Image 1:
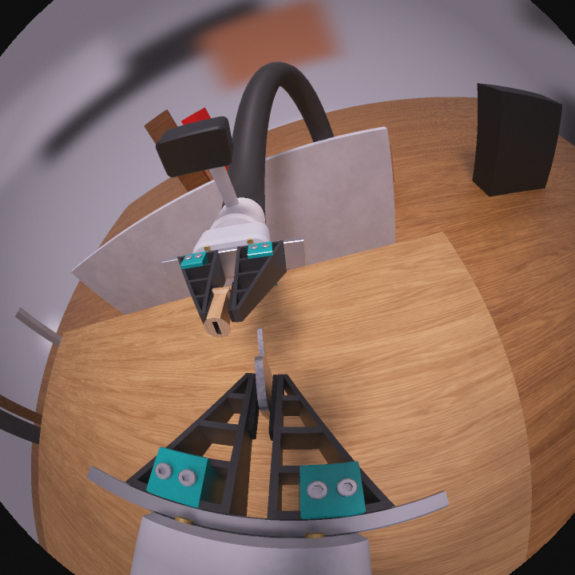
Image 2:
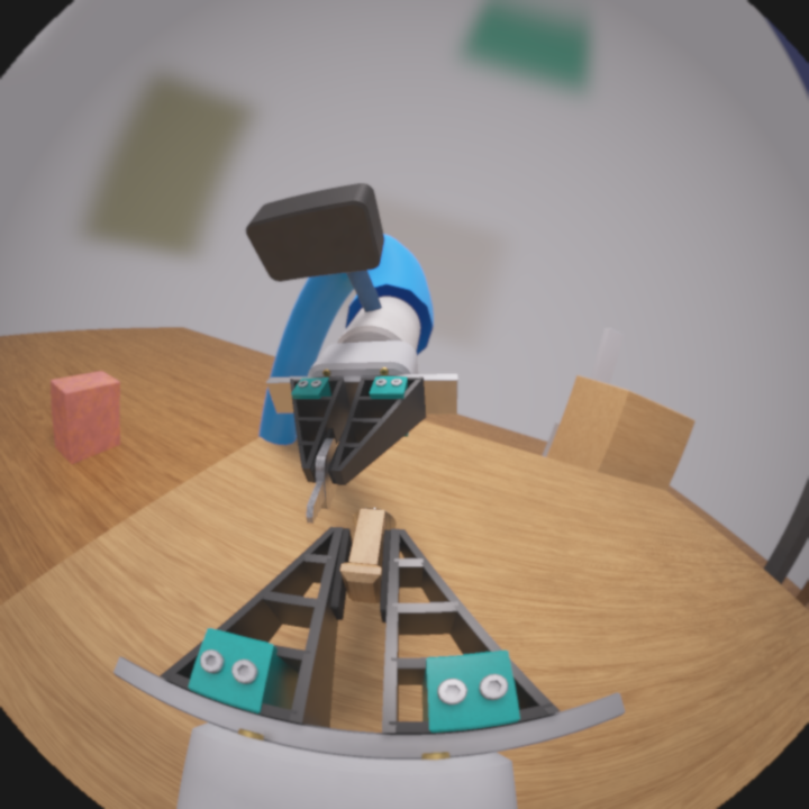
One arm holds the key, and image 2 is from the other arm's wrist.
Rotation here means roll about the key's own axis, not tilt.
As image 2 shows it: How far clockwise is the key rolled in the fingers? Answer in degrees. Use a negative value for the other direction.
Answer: 5.2
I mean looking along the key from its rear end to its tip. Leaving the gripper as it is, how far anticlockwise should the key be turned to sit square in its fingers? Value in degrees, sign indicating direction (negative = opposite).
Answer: -5.2
